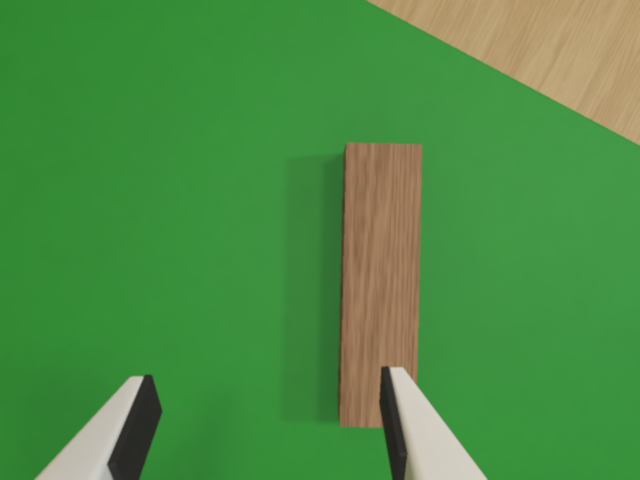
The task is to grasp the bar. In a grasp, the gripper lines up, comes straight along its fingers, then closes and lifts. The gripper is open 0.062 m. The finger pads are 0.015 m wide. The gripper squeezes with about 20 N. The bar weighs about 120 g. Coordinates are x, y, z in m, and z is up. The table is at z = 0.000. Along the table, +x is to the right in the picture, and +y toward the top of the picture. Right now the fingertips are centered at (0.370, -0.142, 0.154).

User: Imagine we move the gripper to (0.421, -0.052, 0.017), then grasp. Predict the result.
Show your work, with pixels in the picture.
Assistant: Open fingertips: (327, 162) and (431, 159)
Their height above the table: 0.017 m
Way in: clear.
The fingers overlap it by 0.017 m from their tips.
Width at the pads: 0.044 m
Once gripped, the pads press on it head-on.
Weight: about 120 g
Center of mass: (377, 282)
The pads can hold that.
Answer: It's held firmly, and lifts cleanly.
